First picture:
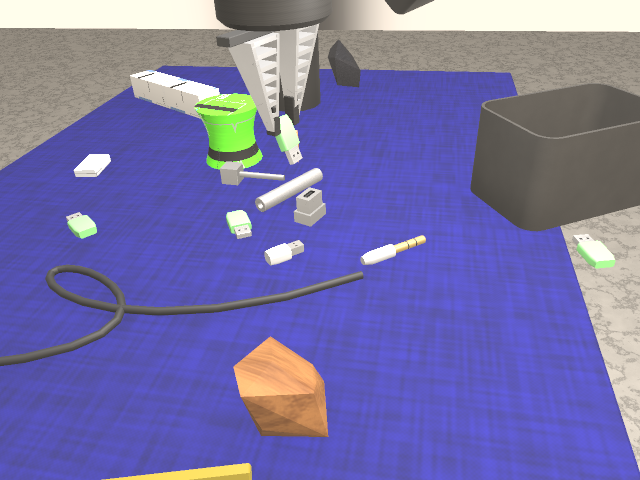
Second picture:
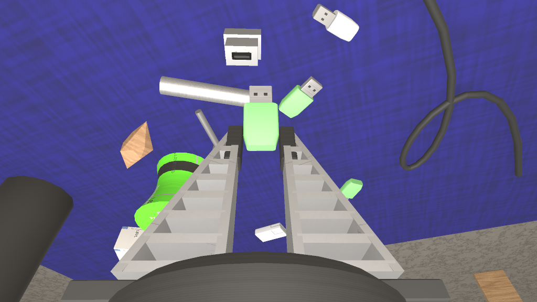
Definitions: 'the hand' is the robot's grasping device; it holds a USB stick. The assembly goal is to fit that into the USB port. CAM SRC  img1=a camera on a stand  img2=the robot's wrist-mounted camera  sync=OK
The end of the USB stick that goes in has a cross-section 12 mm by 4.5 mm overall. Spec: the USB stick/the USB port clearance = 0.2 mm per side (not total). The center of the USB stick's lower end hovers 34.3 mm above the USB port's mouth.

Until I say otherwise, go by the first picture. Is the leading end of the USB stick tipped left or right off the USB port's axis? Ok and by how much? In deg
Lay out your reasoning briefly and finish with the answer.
Leading end at (296, 161)
30 mm back along its center line: (282, 125)
If it were straight, that would be at (293, 125)
The difference has a component of 12.1 px left
At about 1.32 px/mm, that's 12.1 / 1.32 = 9.2 mm
Its rear end leans asin(9.2 / 30) = 18° that way, so its leading end points right
So: Right, 18 degrees
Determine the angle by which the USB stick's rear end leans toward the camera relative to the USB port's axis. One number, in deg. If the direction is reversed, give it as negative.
-12
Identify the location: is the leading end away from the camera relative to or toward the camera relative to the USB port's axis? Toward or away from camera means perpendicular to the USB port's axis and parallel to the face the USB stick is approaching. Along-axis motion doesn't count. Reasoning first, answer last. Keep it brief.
The first picture: leading end at (296, 161), USB port at (309, 193)
The second picture: leading end at (260, 88), USB port at (241, 56)
Let g be the gap along the axis, d the offset away from the first picture's camera, and s the offset to the right in the first picture
s ≈ -8.6 mm
In the first picture it looks 25.9 mm out along the axis: 0.88 g + 0.48 d + 0.01 s = 25.9
In the second picture it looks 12.3 mm across the axis (right is positive): -0.71 d - 0.71 s = 12.3
Solving: g = 34.3 mm, d = -8.7 mm
So: Toward
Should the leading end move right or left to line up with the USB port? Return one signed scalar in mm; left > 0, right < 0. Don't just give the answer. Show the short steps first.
Leading end at (296, 161), USB port at (309, 193)
Gap along the axis ≈ 34.3 mm
Pushed straight in, it lands at (298, 199)
Its miss has a component of 10.4 px left
Scale that way ≈ 1.21 px/mm
Offset = 10.4 / 1.21 = 8.6 mm
So: -8.6
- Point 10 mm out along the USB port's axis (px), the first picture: (308, 183)
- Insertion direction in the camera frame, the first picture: [0.04, 0.83, 0.55]
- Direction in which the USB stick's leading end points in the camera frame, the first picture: [0.35, 0.86, 0.36]
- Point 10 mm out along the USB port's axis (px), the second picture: (240, 63)
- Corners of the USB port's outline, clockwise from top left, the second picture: (231, 52), (251, 52), (251, 59), (232, 59)
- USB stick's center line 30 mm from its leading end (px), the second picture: (261, 137)
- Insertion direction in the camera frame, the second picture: [-0.01, -0.70, 0.72]
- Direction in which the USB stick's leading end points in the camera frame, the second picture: [-0.02, -0.91, 0.42]
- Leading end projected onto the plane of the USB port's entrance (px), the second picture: (261, 59)
